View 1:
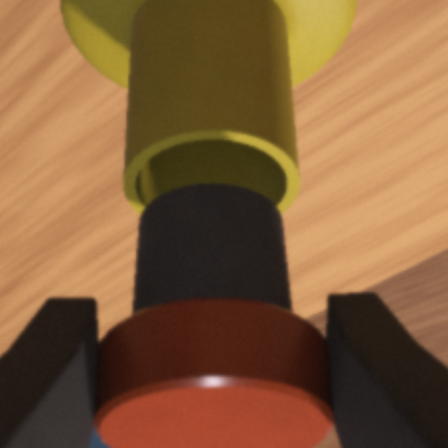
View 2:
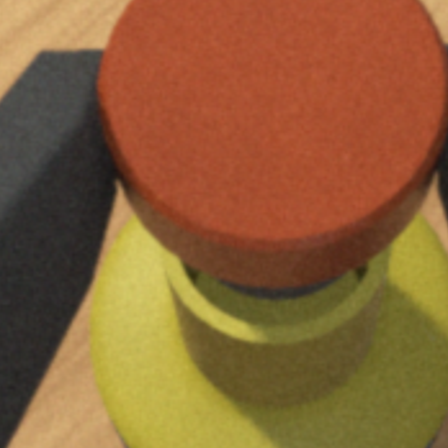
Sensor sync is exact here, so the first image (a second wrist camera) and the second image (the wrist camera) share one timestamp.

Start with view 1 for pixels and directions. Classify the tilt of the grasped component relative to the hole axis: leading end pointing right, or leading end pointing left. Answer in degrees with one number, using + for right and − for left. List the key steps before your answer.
Leading end at (210, 225)
30 mm back along its center line: (213, 374)
If it were straight, that would be at (213, 374)
The difference has a component of 0.0 px right
At about 5.97 px/mm, that's 0.0 / 5.97 = 0.0 mm
Its back end leans asin(0.0 / 30) = 0° that way
Answer: 0
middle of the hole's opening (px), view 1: (211, 187)
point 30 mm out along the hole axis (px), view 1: (213, 328)
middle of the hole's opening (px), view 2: (276, 227)
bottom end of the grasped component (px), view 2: (277, 205)
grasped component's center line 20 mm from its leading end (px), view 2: (276, 149)
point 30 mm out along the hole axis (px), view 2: (274, 146)
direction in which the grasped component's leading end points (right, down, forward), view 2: [0.00, 0.46, 0.89]
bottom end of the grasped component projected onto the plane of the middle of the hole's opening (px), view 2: (277, 227)
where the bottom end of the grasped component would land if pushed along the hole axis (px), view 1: (210, 187)
